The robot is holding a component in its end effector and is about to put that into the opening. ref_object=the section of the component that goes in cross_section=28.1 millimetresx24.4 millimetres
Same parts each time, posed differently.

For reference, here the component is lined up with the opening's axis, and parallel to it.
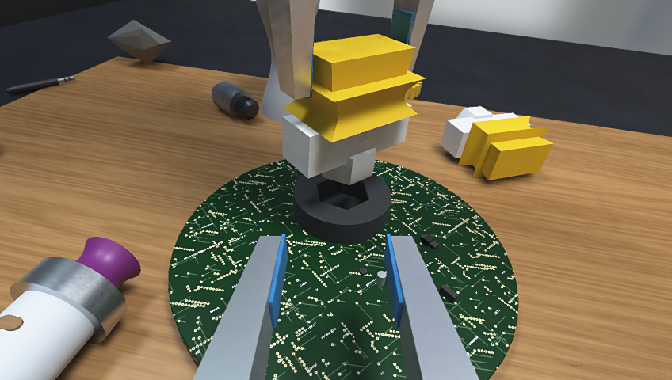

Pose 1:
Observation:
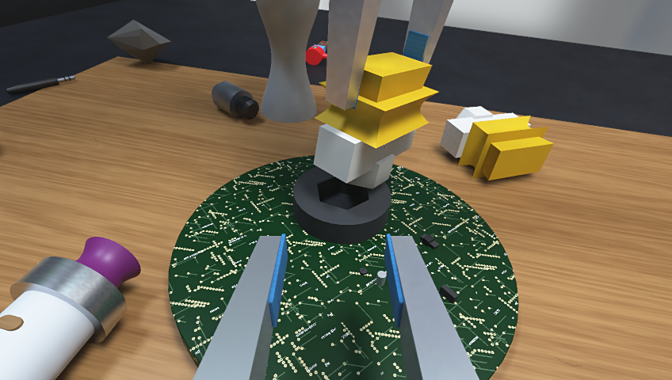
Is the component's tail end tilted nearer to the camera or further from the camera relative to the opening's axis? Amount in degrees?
further, 4°

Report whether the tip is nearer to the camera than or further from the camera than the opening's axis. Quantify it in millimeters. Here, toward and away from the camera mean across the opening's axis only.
further, 9.4 mm

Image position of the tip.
[361, 174]

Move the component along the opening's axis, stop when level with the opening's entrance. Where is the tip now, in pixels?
[360, 182]

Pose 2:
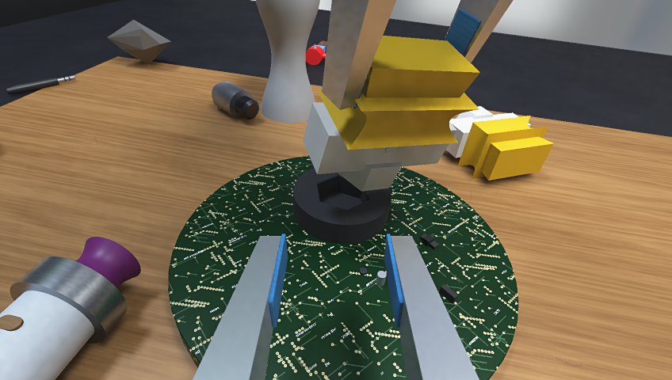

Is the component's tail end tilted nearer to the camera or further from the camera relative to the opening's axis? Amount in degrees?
nearer, 8°

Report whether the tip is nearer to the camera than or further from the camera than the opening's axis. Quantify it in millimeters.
nearer, 8.7 mm

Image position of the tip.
[364, 171]

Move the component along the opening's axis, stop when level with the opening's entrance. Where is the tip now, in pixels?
[359, 204]

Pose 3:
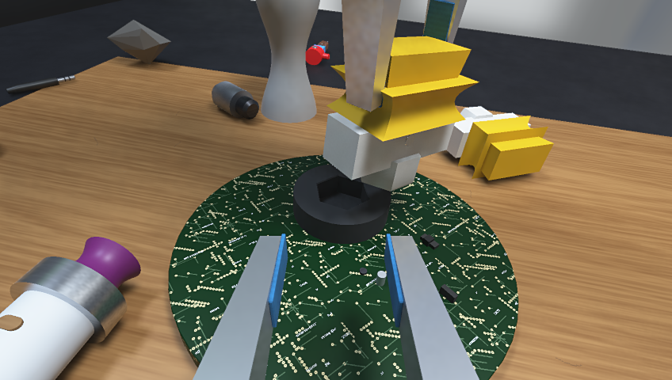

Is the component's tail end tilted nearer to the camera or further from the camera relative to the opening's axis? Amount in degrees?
further, 3°

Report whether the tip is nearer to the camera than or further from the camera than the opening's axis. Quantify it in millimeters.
nearer, 6.0 mm

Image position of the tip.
[383, 174]

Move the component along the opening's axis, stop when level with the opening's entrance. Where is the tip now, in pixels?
[378, 203]

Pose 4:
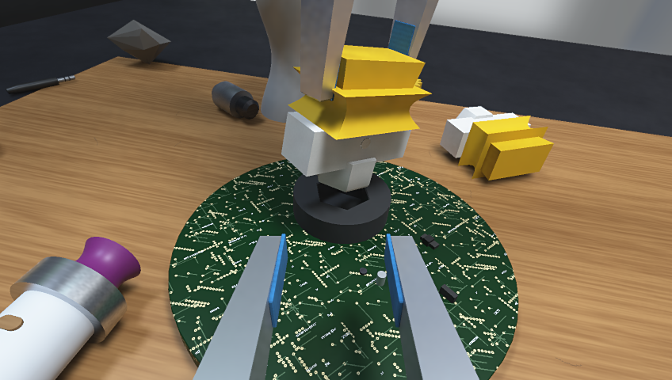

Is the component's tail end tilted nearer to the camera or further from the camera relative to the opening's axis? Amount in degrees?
further, 7°

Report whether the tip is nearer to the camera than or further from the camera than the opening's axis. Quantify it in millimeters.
nearer, 4.8 mm

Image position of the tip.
[341, 177]

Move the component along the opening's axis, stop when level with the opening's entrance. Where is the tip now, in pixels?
[339, 196]

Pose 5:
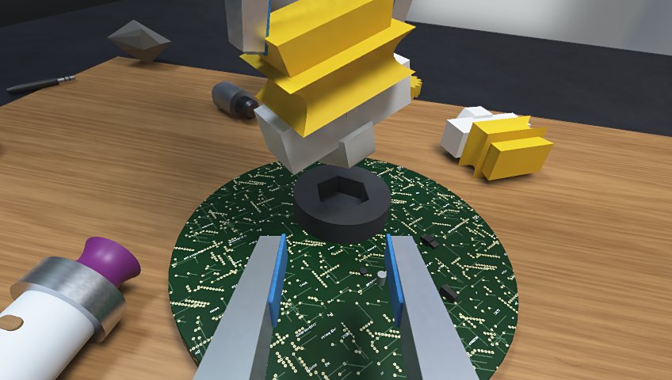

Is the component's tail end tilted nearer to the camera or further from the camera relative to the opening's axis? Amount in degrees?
nearer, 12°

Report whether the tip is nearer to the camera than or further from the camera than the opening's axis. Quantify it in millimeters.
nearer, 11.8 mm

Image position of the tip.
[344, 147]

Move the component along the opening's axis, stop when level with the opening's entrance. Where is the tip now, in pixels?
[338, 205]

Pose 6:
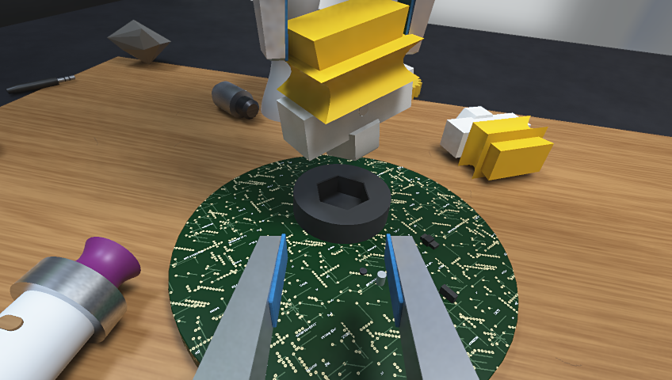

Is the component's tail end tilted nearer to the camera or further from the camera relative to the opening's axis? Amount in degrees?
nearer, 8°

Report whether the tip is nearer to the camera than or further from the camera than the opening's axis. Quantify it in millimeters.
further, 3.3 mm

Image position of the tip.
[350, 142]

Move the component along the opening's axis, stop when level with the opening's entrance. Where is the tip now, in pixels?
[345, 187]

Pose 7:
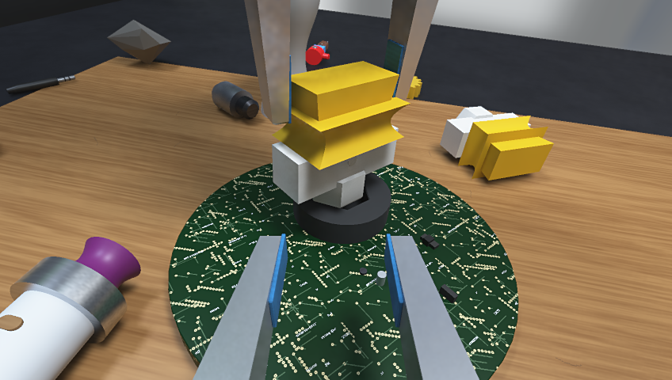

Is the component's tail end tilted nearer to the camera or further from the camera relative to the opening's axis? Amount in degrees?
further, 2°

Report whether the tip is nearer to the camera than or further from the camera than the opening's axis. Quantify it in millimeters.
nearer, 4.8 mm

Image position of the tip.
[335, 191]

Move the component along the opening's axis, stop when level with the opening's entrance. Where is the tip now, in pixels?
[334, 196]
